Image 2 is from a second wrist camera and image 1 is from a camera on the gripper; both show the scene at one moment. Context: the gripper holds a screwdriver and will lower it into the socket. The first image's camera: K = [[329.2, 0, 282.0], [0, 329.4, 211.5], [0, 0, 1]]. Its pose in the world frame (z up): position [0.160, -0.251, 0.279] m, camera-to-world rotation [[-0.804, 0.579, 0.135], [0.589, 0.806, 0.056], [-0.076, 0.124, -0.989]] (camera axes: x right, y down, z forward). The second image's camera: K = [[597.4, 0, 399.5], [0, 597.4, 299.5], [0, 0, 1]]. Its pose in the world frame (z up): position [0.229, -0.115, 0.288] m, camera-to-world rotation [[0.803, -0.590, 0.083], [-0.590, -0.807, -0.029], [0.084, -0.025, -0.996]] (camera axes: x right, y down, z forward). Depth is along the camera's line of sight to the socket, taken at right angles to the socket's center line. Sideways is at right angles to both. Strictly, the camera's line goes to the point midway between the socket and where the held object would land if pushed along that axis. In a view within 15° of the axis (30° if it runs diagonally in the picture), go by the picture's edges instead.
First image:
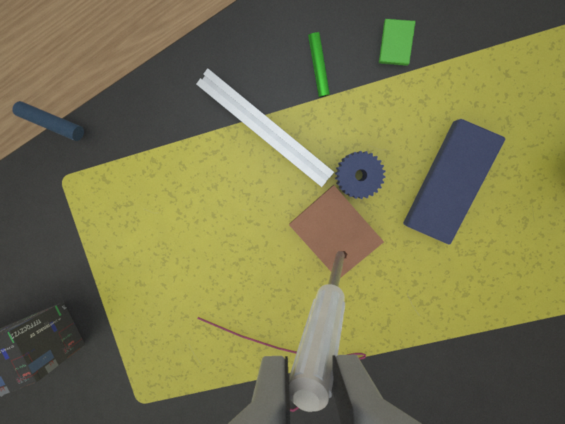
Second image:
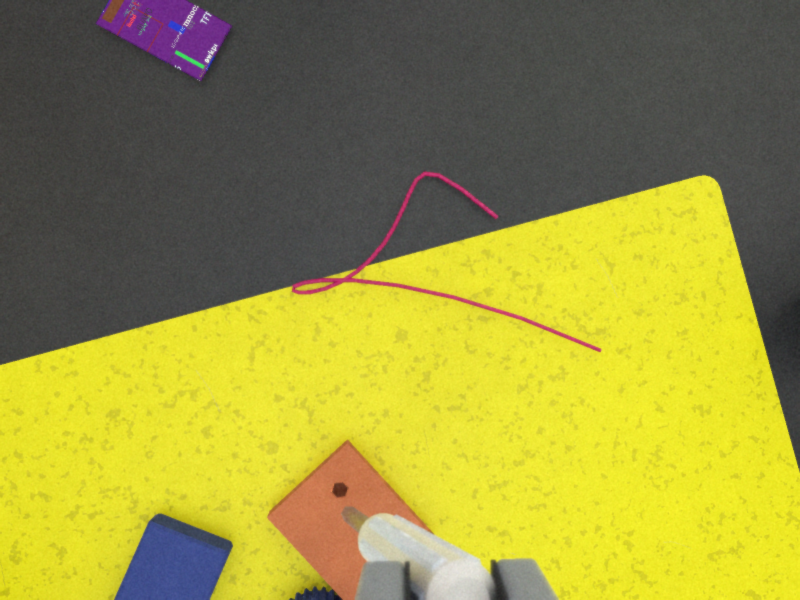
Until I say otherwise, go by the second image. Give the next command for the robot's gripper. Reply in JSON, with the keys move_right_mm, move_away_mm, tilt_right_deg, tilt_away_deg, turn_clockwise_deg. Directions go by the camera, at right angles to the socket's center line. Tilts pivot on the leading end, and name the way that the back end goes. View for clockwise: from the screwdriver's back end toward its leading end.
{"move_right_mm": -4.1, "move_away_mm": -4.8, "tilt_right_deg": -10, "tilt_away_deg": 11, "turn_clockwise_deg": -18}

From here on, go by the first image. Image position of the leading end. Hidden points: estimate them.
(340, 254)

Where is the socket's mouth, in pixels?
(343, 255)

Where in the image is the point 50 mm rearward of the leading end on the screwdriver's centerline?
(332, 286)

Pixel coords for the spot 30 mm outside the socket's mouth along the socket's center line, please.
(347, 265)

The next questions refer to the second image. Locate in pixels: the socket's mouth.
(339, 490)

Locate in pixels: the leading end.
(348, 513)

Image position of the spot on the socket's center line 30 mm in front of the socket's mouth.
(338, 511)

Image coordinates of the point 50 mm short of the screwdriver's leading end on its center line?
(374, 533)

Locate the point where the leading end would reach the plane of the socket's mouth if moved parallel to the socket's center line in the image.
(348, 500)

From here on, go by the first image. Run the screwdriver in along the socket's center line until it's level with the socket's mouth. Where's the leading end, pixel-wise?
(338, 249)

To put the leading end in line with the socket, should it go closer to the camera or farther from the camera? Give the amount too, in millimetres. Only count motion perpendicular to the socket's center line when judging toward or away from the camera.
farther, 6 mm

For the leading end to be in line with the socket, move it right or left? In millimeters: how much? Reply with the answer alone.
right, 2 mm

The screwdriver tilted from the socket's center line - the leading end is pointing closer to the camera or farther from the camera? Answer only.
closer

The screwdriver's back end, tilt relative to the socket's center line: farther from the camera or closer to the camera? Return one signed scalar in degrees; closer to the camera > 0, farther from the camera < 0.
-5
